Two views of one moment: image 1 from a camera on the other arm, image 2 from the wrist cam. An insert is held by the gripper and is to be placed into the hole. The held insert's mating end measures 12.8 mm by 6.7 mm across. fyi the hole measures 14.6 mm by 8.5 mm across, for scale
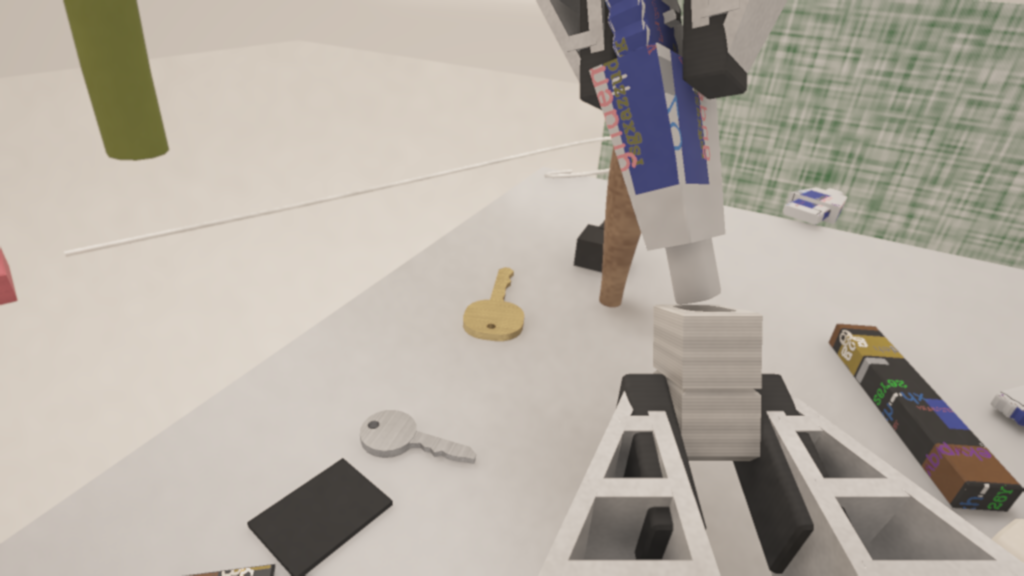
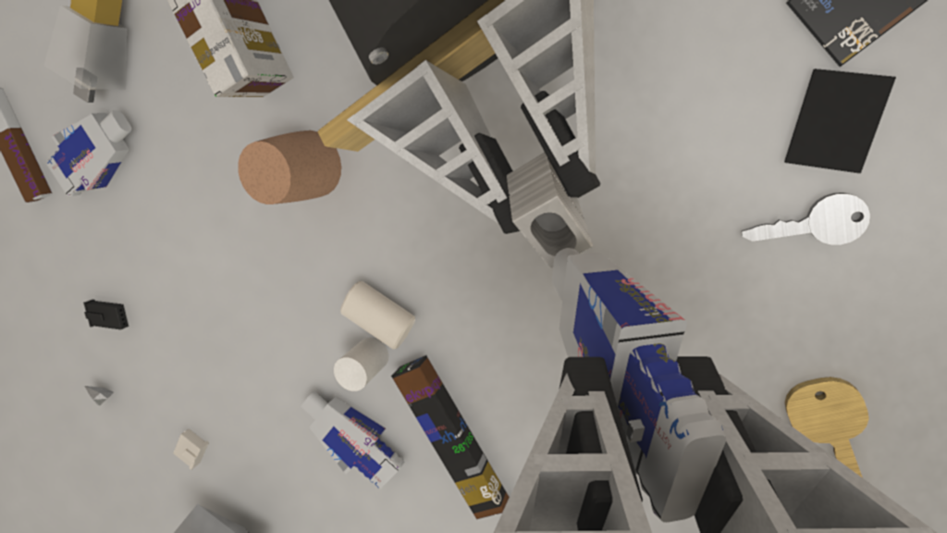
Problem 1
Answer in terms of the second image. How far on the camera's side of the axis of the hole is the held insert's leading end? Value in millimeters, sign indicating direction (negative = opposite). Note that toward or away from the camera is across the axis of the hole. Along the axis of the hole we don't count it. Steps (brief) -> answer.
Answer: The second image: tip at x=564, y=268, hole at x=553, y=235
The first image: tip at x=699, y=298, hole at x=703, y=308
Let g be the gap along the axis, d the offset away from the second image's camera, and s the offset to the right in the second image
s ≈ 0.8 mm
In the second image it looks 9.0 mm out along the axis: 0.6 g + 0.8 d = 9.0
In the first image it looks 1.9 mm out along the axis: 1.0 g + 0.08 d = 1.9
Solving: g = 1.1 mm, d = 10.5 mm
Final answer: -10.5
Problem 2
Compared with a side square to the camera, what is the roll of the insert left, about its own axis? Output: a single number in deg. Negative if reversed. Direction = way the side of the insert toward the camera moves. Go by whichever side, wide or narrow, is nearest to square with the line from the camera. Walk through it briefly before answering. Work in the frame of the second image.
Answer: Across its tip, its midline runs from x=553, y=269 to x=576, y=267
Square to the camera, that would run from x=554, y=274 to x=575, y=261
So it's rolled about 30° right
Final answer: -30
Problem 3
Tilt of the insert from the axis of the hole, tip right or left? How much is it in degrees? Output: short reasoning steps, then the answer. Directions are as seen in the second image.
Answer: Tip at x=564, y=268
50 mm back along its center line: x=654, y=418
If it were straight, that would be at x=605, y=440
The difference has a component of 51.9 px right
At about 5.62 px/mm, that's 51.9 / 5.62 = 9.2 mm
Its tail end leans asin(9.2 / 50) = 11° that way, so its tip points left
Final answer: 11 deg left
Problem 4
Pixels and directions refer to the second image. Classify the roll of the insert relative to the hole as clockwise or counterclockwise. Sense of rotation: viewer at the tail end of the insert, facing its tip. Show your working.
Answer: Across its tip, its midline runs from x=553, y=269 to x=576, y=267
Matched to the hole, that would run from x=554, y=275 to x=575, y=261
So it's rolled about 36° clockwise
Final answer: Clockwise
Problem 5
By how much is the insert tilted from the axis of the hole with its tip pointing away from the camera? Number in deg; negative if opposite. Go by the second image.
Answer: 3
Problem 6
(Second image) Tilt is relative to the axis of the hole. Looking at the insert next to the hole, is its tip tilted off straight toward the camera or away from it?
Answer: Its tip is tilted off away from the camera.
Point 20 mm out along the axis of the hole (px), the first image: x=704, y=192
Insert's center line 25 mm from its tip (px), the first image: x=675, y=169
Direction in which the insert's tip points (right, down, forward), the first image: [0.19, 0.98, 0.04]
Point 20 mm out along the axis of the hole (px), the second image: x=566, y=288
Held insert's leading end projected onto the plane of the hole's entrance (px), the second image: x=564, y=265
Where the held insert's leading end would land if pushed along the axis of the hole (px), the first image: x=698, y=303
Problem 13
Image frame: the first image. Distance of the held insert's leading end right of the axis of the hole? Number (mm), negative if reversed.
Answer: -0.7
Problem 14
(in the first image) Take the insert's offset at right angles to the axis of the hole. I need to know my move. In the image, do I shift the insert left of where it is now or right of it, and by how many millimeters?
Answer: Right of it, 0.7 mm
